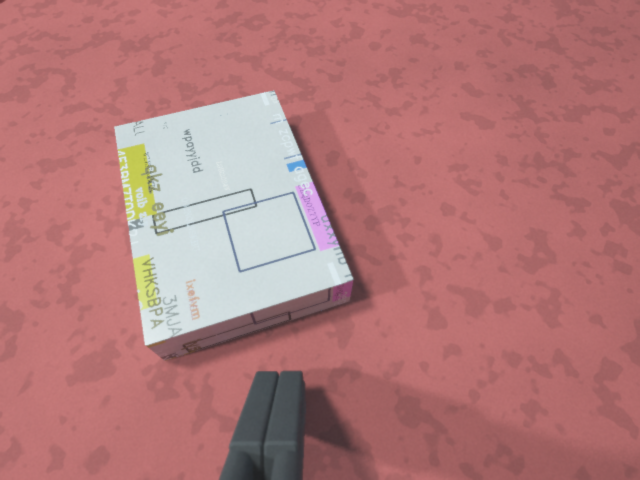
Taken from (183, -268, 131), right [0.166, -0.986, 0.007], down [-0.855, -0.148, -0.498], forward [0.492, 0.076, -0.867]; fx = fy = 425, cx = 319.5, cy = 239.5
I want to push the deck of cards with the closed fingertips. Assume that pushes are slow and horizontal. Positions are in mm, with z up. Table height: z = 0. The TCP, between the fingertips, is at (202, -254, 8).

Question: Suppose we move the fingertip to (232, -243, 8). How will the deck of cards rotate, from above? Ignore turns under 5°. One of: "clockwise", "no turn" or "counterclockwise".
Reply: no turn

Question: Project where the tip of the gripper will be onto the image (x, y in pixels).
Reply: (263, 292)

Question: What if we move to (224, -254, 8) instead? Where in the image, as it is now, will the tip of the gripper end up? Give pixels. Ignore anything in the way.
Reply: (295, 321)

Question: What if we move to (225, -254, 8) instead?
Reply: (295, 318)

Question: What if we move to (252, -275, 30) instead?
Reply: (381, 214)

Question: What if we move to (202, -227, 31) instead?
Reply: (156, 359)

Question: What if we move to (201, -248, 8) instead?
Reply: (256, 399)

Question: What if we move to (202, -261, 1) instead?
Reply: (305, 406)
